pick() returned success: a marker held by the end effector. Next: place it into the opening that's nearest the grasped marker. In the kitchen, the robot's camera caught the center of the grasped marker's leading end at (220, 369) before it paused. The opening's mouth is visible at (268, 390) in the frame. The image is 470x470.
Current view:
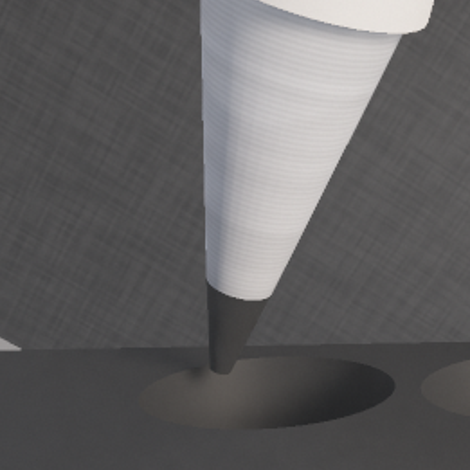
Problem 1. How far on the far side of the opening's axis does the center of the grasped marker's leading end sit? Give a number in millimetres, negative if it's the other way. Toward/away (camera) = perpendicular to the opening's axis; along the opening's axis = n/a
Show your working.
Leading end at (220, 369), opening at (268, 390)
Gap along the axis ≈ 0.5 mm
Pushed straight in, it lands at (220, 374)
Its miss has a component of 18.7 px to the far side
Scale that way ≈ 3.21 px/mm
Offset = 18.7 / 3.21 = 5.8 mm
So: 5.8

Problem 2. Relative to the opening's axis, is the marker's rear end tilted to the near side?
yes

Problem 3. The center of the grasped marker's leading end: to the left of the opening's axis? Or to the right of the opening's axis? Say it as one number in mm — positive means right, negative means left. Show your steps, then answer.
Leading end at (220, 369), opening at (268, 390)
Gap along the axis ≈ 0.5 mm
Pushed straight in, it lands at (220, 374)
Its miss has a component of 46.3 px left
Scale that way ≈ 11.9 px/mm
Offset = 46.3 / 11.9 = 3.9 mm
So: -3.9

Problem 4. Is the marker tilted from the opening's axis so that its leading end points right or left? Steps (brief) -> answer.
Leading end at (220, 369)
30 mm back along its center line: (296, 31)
If it were straight, that would be at (183, 0)
The difference has a component of 108.4 px right
At about 13.17 px/mm, that's 108.4 / 13.17 = 8.2 mm
Its rear end leans asin(8.2 / 30) = 16° that way, so its leading end points left
So: left

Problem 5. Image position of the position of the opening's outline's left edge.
(138, 399)

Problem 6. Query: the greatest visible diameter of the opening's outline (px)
256 px

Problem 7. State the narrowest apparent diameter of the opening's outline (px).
71 px
